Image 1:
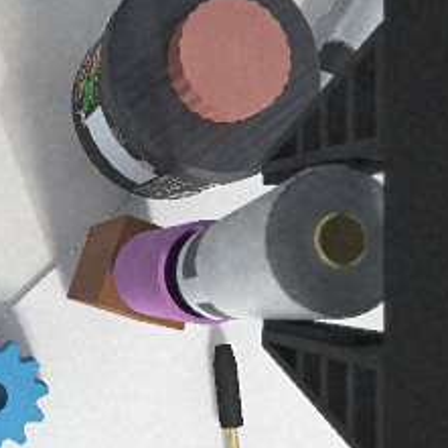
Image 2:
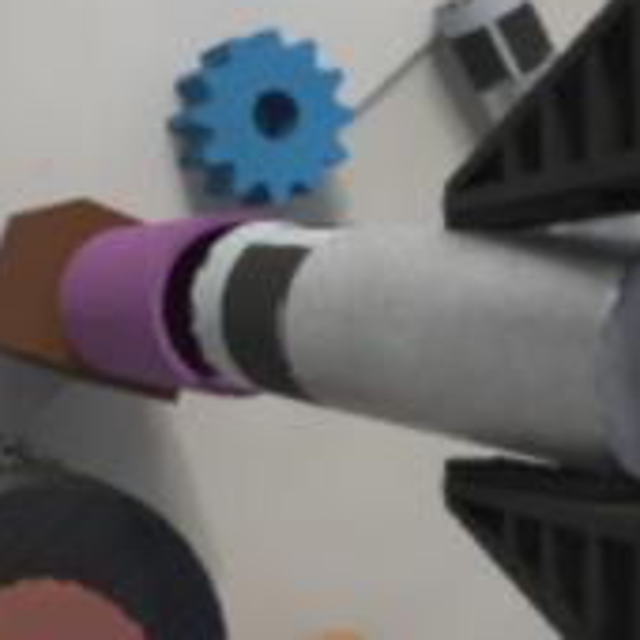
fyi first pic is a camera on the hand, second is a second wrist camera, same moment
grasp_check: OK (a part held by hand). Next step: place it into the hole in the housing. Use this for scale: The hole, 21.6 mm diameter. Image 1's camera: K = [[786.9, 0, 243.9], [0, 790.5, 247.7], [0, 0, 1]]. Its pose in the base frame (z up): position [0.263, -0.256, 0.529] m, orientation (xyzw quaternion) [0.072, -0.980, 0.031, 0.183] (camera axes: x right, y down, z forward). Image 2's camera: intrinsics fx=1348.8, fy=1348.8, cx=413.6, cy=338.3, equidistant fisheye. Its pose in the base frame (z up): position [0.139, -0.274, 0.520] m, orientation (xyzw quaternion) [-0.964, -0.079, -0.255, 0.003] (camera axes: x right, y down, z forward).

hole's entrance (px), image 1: (209, 272)
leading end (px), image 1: (223, 272)
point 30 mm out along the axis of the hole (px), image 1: (258, 271)
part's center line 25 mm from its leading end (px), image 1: (252, 264)
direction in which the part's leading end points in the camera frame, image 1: [-0.25, 0.09, 0.96]
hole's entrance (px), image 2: (239, 305)
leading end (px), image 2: (264, 306)
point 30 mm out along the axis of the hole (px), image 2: (341, 308)
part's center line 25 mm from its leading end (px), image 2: (378, 322)
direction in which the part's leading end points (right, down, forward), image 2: [-0.59, -0.09, 0.80]
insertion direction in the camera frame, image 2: [-0.49, -0.03, 0.87]
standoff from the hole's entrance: 8.9 mm
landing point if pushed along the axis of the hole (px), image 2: (237, 305)
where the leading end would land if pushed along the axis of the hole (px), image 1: (210, 272)
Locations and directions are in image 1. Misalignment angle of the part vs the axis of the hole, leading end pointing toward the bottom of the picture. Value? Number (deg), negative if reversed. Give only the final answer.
3
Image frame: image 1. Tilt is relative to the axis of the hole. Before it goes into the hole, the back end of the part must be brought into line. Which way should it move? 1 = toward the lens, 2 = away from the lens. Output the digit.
2
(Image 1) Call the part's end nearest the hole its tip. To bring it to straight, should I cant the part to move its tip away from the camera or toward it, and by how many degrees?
Tip toward the camera, 7°
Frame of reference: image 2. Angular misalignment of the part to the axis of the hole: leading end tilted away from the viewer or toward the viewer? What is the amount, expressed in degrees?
toward, 7°
